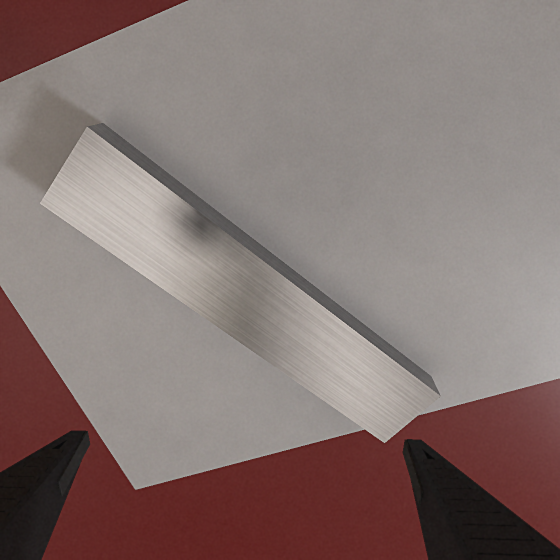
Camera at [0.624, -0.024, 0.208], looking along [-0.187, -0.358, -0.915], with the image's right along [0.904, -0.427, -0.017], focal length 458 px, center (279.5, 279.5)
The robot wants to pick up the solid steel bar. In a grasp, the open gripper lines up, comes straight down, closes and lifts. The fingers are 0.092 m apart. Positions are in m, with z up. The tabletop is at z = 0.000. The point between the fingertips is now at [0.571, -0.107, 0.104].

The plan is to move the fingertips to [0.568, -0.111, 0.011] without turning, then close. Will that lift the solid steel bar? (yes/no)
no
